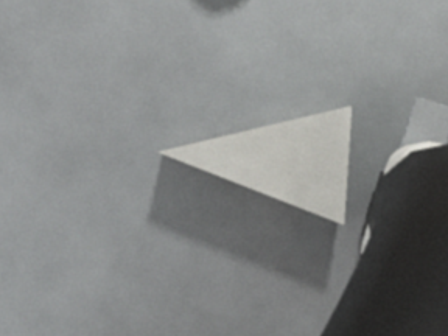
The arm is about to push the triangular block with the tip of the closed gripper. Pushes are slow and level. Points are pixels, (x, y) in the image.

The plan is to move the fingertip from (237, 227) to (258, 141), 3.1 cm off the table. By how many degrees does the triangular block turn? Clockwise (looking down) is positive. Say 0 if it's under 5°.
28

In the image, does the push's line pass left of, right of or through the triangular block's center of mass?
Left of it

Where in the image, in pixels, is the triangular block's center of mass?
(283, 161)

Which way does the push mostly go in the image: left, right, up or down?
up
